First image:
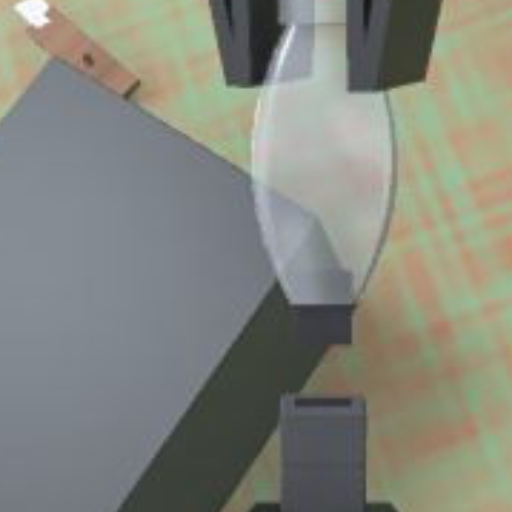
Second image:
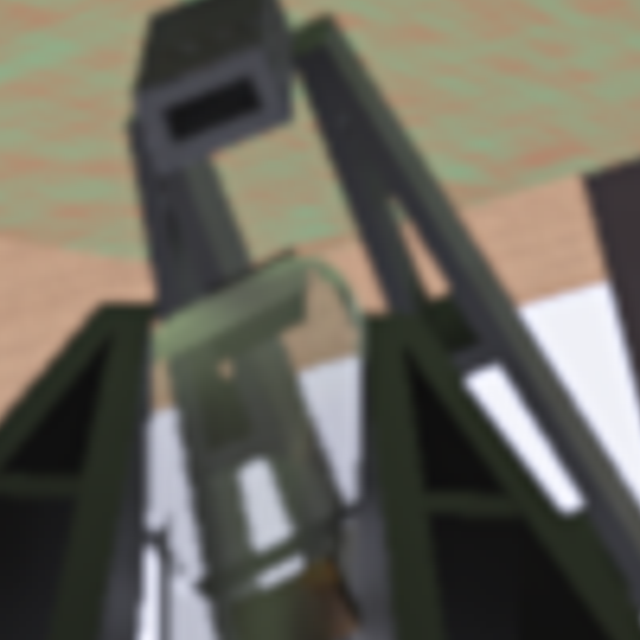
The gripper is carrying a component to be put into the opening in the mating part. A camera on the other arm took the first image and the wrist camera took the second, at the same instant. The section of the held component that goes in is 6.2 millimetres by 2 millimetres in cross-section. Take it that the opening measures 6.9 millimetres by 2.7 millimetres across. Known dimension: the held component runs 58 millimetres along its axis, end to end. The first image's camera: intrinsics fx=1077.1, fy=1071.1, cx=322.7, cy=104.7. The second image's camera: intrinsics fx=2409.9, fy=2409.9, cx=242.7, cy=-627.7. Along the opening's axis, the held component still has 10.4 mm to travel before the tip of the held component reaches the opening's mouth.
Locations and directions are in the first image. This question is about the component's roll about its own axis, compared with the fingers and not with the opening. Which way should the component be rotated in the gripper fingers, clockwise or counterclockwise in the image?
Clockwise
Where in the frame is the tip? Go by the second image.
(258, 280)
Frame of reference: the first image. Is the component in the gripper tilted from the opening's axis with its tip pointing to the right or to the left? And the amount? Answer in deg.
0.0 degrees
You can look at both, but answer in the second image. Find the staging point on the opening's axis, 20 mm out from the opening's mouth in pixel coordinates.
(201, 204)
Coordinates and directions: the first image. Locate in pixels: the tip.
(323, 343)
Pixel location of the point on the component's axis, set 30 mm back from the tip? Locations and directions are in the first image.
(323, 75)
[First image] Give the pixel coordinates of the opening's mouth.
(323, 402)
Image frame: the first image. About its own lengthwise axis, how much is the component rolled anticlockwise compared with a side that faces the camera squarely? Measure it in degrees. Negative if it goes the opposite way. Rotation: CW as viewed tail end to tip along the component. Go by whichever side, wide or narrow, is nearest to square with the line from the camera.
4.8
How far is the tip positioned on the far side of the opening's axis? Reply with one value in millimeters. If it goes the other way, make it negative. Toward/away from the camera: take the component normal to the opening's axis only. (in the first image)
-8.8
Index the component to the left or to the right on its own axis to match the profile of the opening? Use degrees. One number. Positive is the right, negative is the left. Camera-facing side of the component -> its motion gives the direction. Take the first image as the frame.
-4.7
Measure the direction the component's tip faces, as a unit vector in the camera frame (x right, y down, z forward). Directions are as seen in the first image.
[0.00, 0.99, 0.11]
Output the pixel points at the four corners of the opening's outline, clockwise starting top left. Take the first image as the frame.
(294, 398), (351, 398), (352, 406), (294, 406)
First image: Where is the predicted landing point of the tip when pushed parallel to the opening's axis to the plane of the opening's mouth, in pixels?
(323, 432)
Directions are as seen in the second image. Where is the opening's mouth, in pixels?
(212, 109)
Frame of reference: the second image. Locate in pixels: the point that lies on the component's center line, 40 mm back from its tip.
(247, 578)
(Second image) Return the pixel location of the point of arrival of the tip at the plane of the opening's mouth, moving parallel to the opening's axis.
(260, 227)
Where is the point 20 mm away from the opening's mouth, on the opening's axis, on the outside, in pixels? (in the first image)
(323, 240)
